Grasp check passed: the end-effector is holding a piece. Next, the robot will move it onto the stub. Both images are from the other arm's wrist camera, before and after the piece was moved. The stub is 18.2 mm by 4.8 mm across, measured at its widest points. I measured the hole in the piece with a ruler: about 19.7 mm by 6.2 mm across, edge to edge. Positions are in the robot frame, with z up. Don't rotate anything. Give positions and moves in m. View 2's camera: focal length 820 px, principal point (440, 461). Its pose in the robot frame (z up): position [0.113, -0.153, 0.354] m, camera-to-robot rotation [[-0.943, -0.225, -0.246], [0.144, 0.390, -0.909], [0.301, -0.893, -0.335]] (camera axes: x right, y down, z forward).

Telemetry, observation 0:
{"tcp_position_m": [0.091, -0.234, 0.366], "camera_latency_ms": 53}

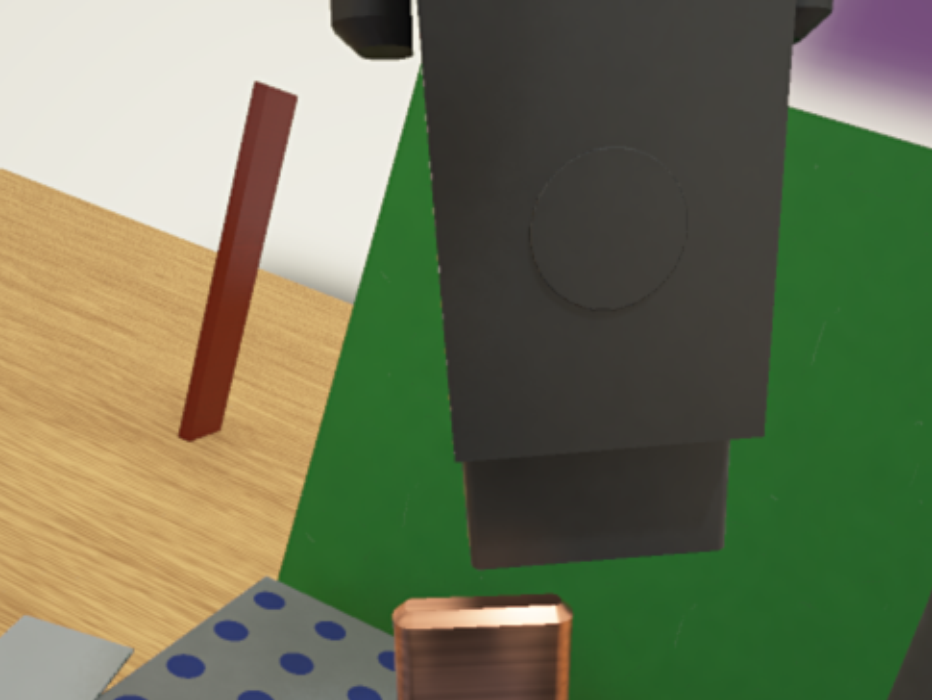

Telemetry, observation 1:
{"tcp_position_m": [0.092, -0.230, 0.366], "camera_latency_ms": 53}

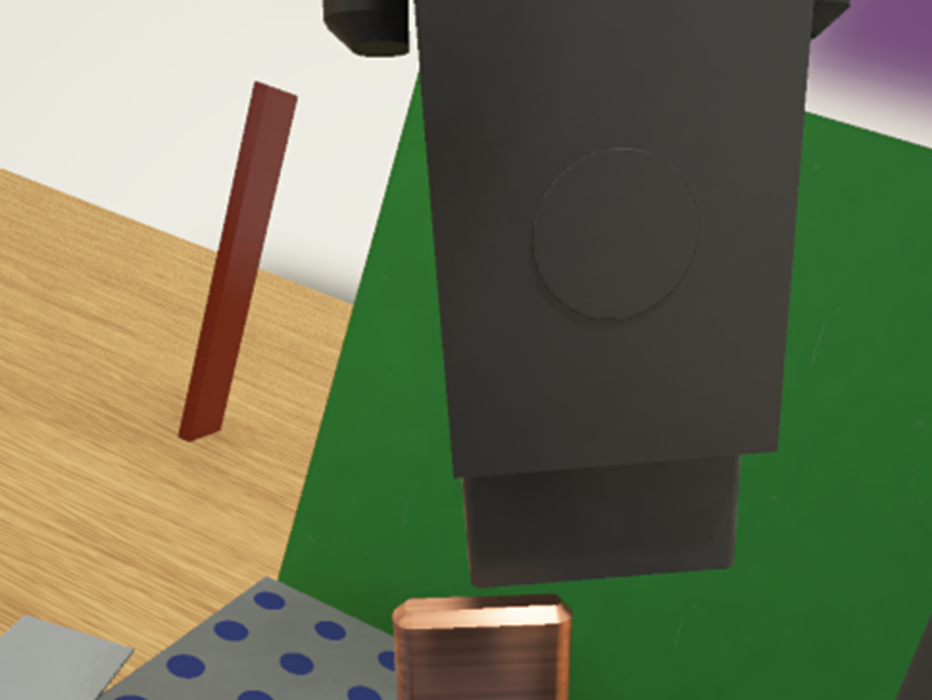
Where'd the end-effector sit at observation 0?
[0.091, -0.234, 0.366]
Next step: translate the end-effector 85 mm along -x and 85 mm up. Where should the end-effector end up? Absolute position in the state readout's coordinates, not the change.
[0.007, -0.230, 0.451]
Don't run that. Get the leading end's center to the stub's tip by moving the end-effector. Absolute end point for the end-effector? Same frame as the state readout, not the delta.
[0.105, -0.223, 0.361]
